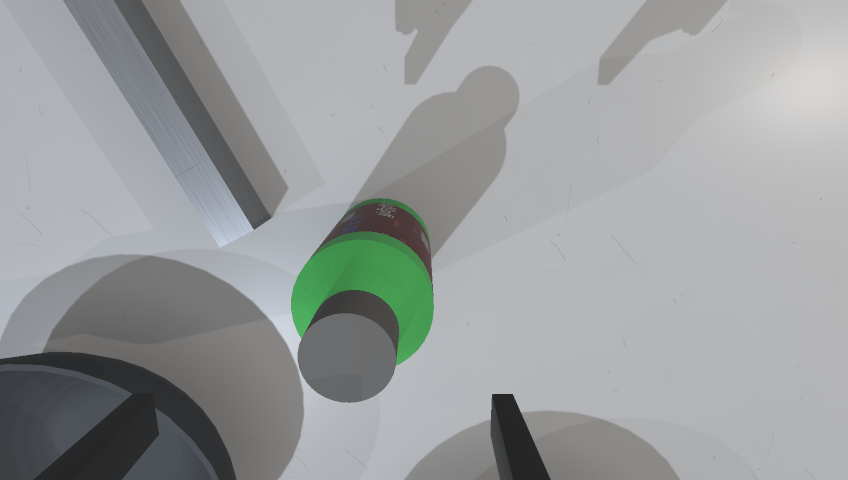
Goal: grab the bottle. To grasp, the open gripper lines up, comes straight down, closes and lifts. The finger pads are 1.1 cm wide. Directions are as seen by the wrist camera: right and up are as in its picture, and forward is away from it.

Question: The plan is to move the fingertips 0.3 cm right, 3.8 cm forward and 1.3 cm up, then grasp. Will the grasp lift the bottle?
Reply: Yes.

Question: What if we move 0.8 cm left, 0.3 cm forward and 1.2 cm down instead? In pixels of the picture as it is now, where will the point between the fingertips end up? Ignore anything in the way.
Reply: (294, 458)
